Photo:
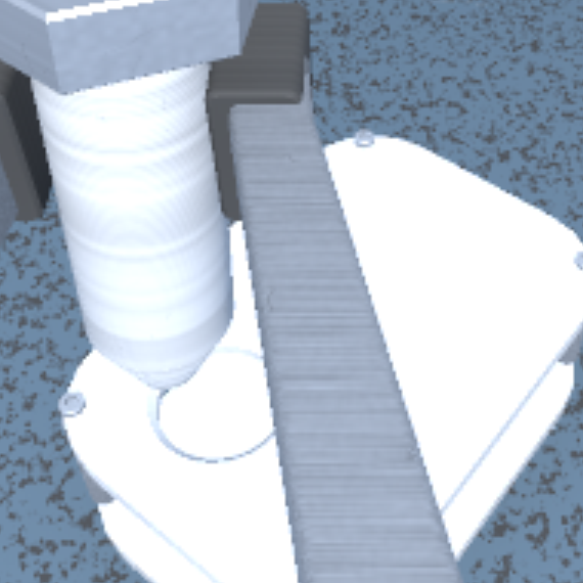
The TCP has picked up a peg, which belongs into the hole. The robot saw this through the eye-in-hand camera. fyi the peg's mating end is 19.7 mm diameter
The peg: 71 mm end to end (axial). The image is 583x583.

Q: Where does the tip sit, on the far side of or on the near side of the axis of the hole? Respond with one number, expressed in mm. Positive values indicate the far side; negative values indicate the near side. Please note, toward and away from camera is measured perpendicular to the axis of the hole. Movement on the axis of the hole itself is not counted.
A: -4
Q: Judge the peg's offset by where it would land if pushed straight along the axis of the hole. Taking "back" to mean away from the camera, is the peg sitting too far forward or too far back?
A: too far forward
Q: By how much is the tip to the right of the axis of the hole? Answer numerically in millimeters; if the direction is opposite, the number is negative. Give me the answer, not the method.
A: -6
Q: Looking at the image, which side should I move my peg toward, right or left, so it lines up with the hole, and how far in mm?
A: Right, 6 mm
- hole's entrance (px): (220, 395)
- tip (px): (167, 362)
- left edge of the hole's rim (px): (156, 412)
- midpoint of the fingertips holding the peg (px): (142, 68)
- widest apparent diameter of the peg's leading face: 66 px
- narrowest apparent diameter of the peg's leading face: 52 px
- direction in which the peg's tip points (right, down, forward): [-0.05, 0.76, 0.65]
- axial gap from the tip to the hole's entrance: 19 mm
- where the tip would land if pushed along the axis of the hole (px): (184, 430)
